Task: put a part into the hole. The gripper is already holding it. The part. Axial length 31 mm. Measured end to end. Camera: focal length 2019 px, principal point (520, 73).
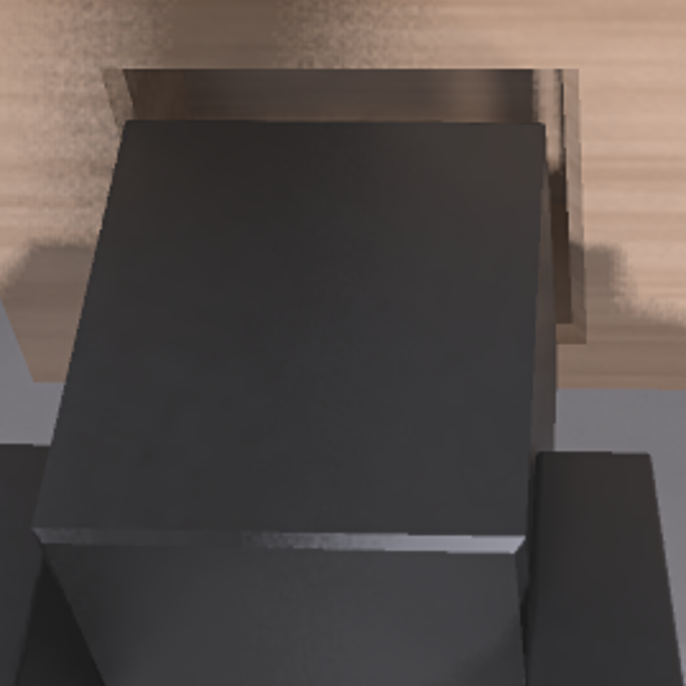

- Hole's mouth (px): (361, 216)
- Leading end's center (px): (356, 242)
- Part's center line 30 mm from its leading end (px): (308, 634)
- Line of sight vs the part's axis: 53 degrees
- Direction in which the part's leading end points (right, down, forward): [0.05, -0.75, 0.67]
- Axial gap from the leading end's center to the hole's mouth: 2.9 mm
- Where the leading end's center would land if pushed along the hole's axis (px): (360, 210)
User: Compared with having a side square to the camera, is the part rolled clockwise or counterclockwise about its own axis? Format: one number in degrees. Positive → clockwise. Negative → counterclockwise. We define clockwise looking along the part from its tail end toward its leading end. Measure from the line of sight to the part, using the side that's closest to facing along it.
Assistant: -10
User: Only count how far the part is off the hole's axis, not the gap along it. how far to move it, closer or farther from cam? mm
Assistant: farther, 0.8 mm
